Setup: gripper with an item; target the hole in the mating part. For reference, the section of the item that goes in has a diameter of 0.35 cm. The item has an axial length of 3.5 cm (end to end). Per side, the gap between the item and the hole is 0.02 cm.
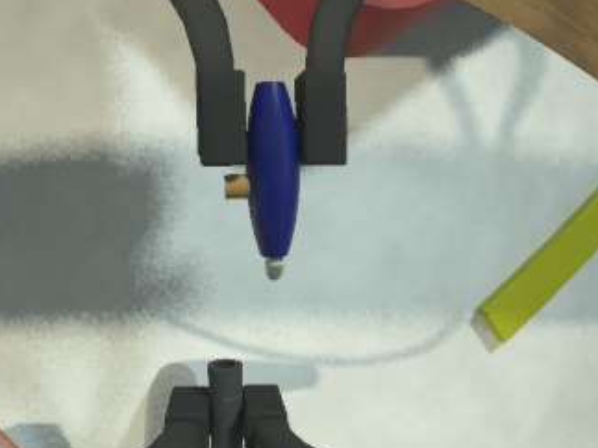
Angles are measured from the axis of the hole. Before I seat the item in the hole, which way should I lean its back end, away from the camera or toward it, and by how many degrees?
Away from the camera, by 5 degrees.
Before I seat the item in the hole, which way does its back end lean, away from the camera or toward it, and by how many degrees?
Toward the camera, by 5 degrees.
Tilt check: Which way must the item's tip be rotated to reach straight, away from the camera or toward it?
The tip must be rotated 5° toward the camera.
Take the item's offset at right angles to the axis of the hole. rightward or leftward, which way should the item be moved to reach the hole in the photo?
leftward
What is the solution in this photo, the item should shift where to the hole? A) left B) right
A
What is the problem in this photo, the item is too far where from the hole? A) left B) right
B
